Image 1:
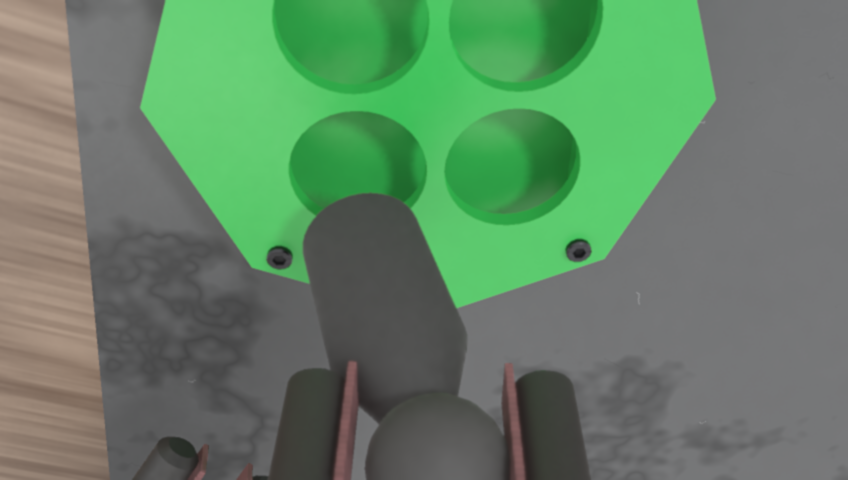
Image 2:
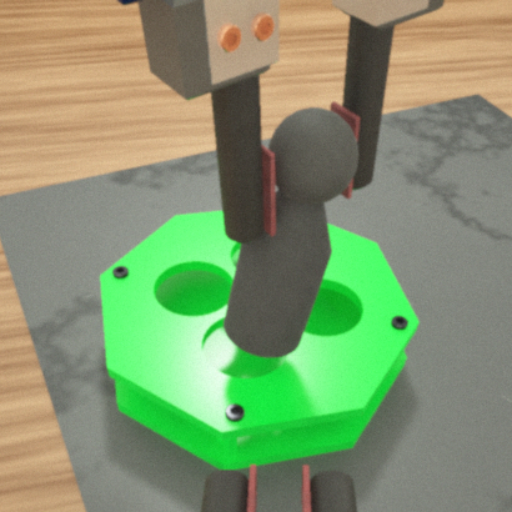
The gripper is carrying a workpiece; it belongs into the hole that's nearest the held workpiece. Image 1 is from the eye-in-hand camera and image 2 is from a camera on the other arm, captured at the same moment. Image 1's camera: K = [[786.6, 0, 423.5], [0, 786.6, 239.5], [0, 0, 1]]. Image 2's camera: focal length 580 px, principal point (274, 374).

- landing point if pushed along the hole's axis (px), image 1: (362, 204)
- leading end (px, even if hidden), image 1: (361, 241)
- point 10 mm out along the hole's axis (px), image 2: (245, 325)
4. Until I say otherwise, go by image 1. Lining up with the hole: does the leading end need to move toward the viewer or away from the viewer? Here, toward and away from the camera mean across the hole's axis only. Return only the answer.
toward
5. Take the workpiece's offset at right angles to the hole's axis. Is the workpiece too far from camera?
Yes
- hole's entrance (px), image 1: (358, 172)
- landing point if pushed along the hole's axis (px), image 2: (261, 359)
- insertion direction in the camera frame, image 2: [-0.05, 0.63, 0.78]
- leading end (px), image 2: (262, 331)
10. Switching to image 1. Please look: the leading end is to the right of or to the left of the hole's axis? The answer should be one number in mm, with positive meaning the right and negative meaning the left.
1.1
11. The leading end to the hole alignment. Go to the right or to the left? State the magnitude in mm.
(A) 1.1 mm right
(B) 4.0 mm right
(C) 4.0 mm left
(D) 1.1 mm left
D
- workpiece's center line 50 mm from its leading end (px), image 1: (417, 406)
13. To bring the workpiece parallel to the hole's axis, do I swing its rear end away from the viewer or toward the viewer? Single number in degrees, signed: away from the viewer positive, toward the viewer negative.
-1
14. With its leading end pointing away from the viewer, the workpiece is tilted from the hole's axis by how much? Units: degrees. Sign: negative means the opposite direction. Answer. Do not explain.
-1
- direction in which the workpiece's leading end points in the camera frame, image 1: [-0.26, -0.60, 0.76]
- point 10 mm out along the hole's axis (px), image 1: (357, 196)
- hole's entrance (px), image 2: (245, 344)
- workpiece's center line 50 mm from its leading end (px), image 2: (299, 202)
